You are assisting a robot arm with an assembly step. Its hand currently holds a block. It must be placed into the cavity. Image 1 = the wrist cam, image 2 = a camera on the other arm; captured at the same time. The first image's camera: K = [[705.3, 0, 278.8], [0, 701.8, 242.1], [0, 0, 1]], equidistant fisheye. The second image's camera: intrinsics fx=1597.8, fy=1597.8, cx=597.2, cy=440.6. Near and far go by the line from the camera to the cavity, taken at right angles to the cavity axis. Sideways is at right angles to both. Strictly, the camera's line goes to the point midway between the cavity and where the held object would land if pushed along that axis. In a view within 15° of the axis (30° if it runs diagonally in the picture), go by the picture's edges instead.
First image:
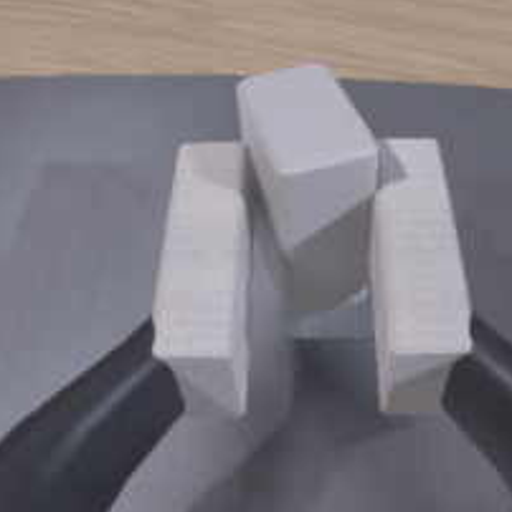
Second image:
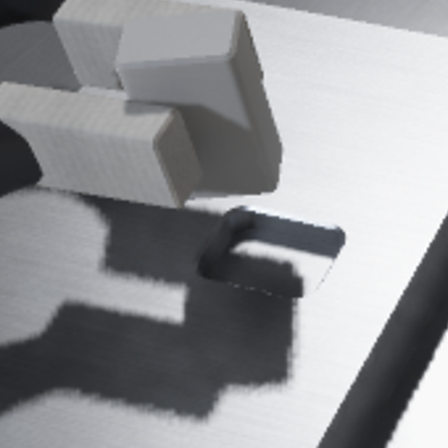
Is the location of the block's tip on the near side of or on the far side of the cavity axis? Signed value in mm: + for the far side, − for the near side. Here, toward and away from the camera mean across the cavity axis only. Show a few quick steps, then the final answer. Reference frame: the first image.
The first image: lower end at (307, 263), cavity at (334, 278)
The second image: lower end at (226, 175), cavity at (269, 250)
Let g be the gap along the axis, d the offset away from the first image's camera, and s the offset to the right in the first image
s ≈ -4.0 mm
In the first image it looks 1.8 mm out along the axis: 0.62 g + 0.79 d + 0.02 s = 1.8
In the second image it looks 13.2 mm out along the axis: 0.71 g - 0.47 d - 0.53 s = 13.2
Solving: g = 11.3 mm, d = -6.5 mm
Answer: -6.5

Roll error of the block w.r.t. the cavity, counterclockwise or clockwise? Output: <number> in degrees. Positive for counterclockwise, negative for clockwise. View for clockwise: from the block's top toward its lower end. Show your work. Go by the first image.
Across its lower end, its midline runs from (272, 273) to (342, 253)
Matched to the cavity, that would run from (271, 262) to (344, 264)
So it's rolled about 22° counterclockwise
Answer: 22

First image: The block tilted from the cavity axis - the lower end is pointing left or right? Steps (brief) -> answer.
Lower end at (307, 263)
20 mm back along its center line: (305, 156)
If it were straight, that would be at (310, 155)
The difference has a component of 5.1 px left
At about 8.54 px/mm, that's 5.1 / 8.54 = 0.6 mm
Its top leans asin(0.6 / 20) = 2° that way, so its lower end points right
Answer: right

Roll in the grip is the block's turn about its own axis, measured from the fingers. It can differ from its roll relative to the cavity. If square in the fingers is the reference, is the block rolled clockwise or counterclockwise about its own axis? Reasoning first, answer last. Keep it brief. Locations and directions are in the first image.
Across its lower end, its midline runs from (272, 273) to (342, 253)
Square in the fingers, that would run from (271, 263) to (344, 262)
So it's rolled about 19° counterclockwise
Answer: counterclockwise

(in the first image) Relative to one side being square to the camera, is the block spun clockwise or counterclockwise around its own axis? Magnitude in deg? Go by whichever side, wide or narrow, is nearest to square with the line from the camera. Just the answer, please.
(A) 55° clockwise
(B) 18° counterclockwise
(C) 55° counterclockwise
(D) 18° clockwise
B
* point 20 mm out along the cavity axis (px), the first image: (340, 187)
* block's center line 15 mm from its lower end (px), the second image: (200, 101)
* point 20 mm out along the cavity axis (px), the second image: (237, 160)
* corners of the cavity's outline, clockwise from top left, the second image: (233, 204), (349, 230), (308, 299), (188, 271)
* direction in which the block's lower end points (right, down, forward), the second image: [0.08, 0.61, 0.79]
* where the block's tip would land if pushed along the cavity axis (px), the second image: (245, 224)
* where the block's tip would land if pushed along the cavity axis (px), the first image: (306, 310)

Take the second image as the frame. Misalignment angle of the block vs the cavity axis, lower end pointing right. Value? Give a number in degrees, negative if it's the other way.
-1

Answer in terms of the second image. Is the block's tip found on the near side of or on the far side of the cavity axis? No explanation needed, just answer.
far side

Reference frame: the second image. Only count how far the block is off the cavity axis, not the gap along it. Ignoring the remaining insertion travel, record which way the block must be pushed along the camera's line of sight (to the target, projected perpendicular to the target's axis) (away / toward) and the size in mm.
Toward, 7.3 mm
